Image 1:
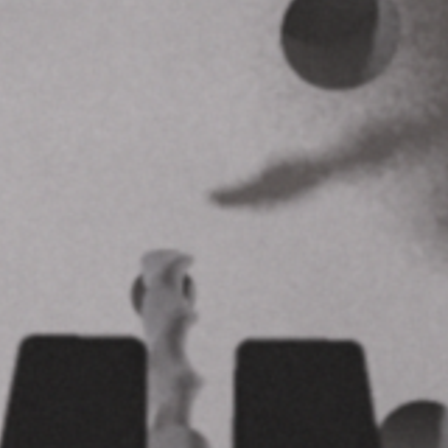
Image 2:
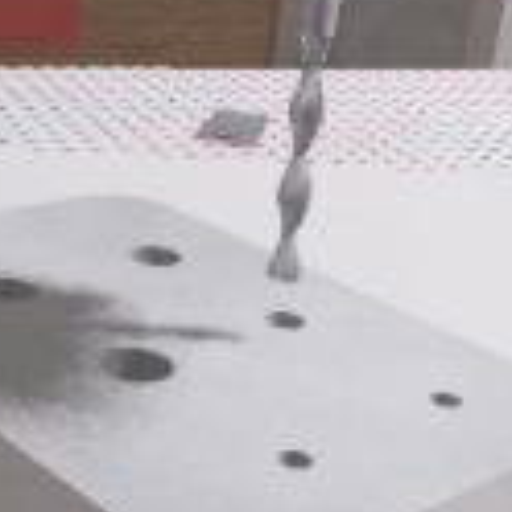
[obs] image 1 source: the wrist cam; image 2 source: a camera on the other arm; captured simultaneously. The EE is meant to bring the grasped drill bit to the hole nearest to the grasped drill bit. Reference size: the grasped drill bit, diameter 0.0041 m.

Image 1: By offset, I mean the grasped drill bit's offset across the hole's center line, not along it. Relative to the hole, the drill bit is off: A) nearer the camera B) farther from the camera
A
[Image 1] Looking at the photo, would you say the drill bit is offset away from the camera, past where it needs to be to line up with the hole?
No
